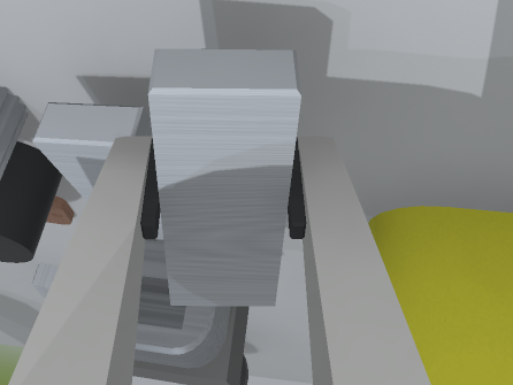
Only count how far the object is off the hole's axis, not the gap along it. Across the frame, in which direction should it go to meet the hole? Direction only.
left
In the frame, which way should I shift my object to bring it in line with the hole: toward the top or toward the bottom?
top
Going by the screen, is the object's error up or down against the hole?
The error is down on the screen.
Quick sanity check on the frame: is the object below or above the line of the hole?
Below
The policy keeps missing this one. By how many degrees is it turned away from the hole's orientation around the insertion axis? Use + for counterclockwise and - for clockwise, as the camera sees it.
9.8°
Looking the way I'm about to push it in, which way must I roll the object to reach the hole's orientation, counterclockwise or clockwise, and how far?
Clockwise, 9.8°.
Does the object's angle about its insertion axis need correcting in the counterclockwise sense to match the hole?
No.
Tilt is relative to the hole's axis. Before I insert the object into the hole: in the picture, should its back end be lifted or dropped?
Dropped
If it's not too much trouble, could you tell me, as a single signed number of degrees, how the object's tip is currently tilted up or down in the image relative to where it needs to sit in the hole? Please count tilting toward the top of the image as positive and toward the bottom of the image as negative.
-8.9°
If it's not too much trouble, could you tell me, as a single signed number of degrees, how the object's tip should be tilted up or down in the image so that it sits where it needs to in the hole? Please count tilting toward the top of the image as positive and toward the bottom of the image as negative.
+8.9°
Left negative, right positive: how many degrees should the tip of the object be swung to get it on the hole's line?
11.7°
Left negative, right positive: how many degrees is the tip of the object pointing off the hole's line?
-11.7°
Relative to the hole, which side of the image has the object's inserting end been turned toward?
Left
